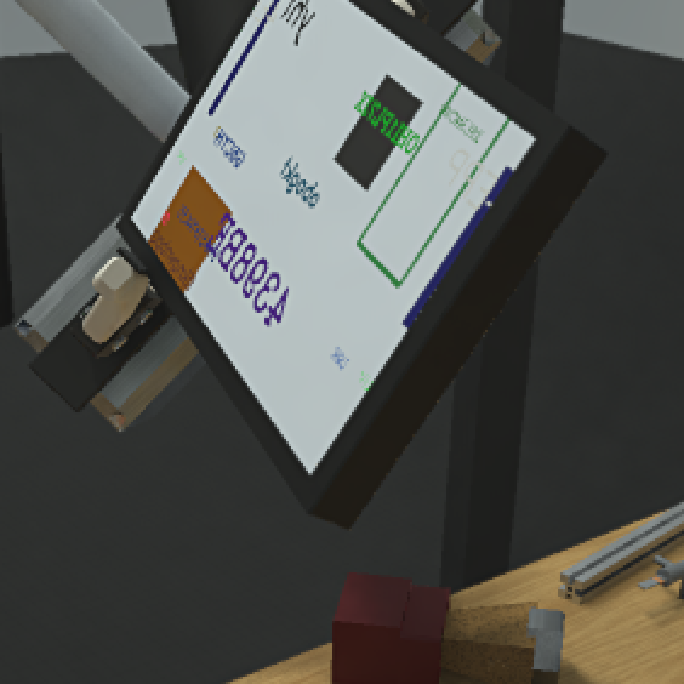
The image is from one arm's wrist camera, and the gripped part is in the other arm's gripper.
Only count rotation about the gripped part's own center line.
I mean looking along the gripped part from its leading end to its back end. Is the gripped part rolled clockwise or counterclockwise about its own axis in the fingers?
Counterclockwise

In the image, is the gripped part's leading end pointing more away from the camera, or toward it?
Toward

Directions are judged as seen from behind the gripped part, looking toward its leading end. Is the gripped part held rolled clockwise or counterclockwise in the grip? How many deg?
15 degrees clockwise
